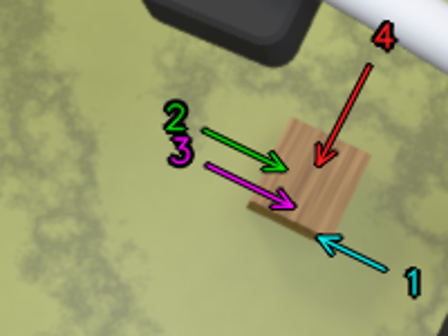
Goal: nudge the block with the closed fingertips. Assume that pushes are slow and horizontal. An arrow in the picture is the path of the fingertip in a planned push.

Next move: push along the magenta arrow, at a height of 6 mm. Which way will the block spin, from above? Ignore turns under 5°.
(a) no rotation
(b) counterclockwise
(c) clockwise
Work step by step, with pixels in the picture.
The push goes from [207, 165] to [292, 206].
In the picture, it goes mostly right.
The center of mass is at [308, 181].
The push's line passes below the center of mass.
Pushing right, below the center of mass, turns it counterclockwise.
Answer: b
